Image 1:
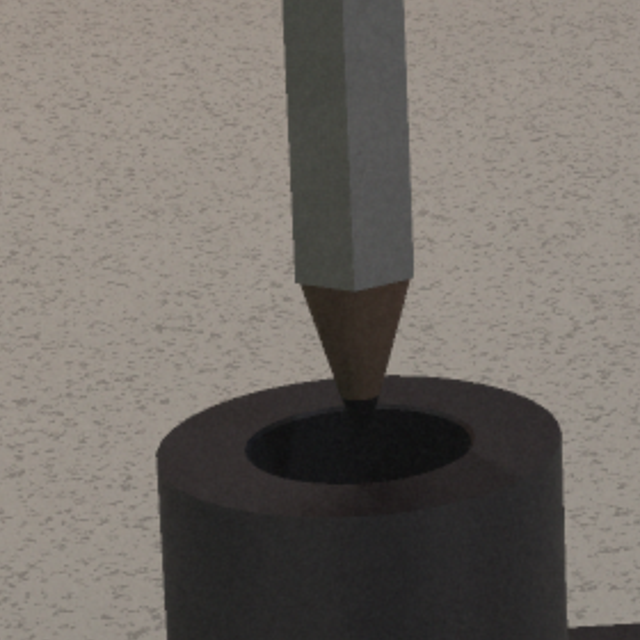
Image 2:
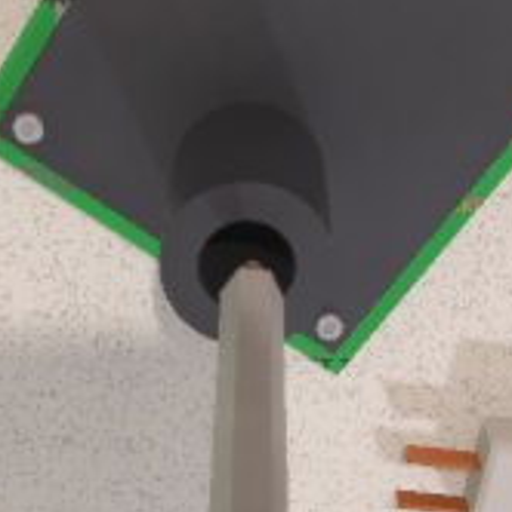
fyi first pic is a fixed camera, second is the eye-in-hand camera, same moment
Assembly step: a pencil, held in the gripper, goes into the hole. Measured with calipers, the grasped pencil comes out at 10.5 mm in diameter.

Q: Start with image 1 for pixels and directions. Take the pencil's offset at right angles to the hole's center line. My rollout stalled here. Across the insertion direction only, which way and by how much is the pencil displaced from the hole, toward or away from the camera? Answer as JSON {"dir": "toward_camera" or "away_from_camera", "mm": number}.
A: {"dir": "away_from_camera", "mm": 1.6}
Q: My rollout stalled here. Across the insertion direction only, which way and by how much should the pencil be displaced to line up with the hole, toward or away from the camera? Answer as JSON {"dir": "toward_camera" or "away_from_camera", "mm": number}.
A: {"dir": "toward_camera", "mm": 1.6}
